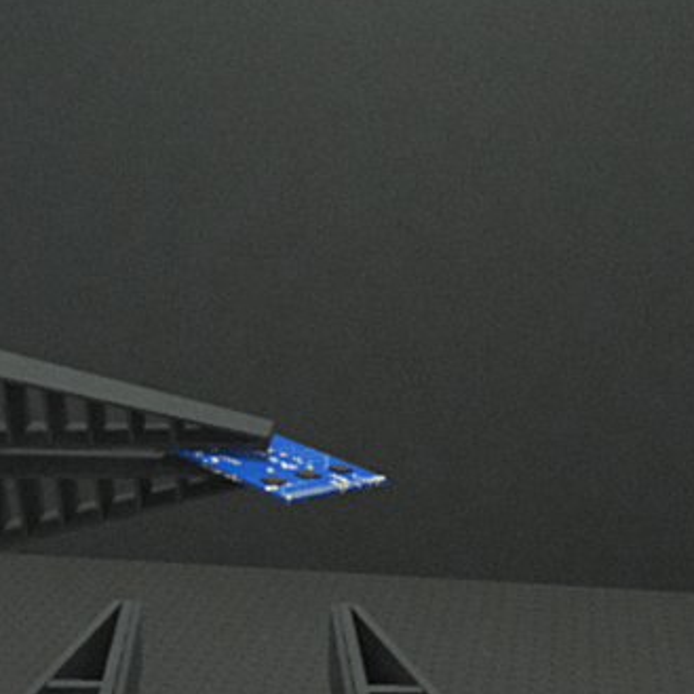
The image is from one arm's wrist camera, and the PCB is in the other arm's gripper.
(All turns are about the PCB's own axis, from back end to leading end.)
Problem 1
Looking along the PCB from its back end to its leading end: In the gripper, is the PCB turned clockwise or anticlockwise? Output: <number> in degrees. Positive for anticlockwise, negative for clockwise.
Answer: 12.3
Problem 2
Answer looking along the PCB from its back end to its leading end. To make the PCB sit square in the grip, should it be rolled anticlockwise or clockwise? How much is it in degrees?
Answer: 12.3° clockwise
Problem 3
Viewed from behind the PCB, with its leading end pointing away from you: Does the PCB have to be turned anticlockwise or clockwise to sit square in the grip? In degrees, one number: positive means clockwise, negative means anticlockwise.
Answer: 12.3
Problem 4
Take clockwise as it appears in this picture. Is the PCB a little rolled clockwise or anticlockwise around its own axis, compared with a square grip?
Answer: Clockwise
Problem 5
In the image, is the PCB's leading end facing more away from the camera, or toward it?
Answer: Toward
